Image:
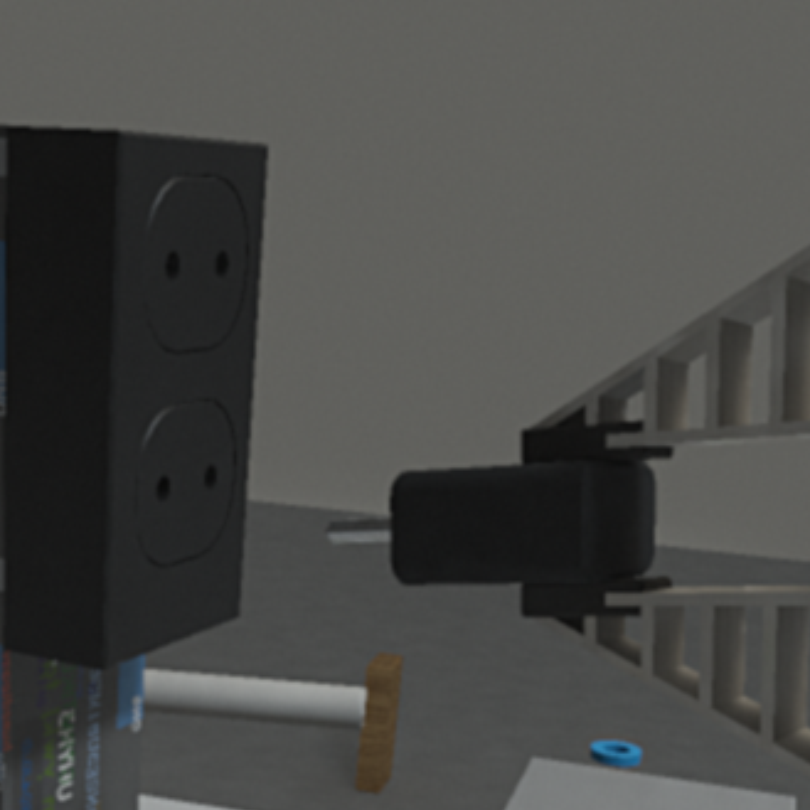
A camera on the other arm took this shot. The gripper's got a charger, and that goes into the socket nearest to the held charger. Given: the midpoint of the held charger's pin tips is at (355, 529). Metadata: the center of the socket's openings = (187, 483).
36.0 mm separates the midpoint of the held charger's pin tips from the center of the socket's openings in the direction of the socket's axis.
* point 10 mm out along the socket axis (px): (230, 489)
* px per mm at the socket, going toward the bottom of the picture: 5.0
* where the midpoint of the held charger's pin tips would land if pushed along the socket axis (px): (197, 505)
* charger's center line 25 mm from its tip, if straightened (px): (474, 548)

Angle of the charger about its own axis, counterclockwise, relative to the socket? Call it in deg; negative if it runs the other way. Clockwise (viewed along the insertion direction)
-6

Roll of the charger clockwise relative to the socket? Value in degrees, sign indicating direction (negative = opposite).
6

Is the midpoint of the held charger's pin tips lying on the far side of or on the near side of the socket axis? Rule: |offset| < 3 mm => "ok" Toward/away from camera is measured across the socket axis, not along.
far side

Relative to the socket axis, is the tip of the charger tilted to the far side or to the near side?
far side

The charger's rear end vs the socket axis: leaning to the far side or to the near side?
near side

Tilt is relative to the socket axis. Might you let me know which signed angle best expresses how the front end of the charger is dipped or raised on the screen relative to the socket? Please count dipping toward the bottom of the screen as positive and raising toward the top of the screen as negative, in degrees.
+9°

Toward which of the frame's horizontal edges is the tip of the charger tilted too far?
Toward the bottom edge
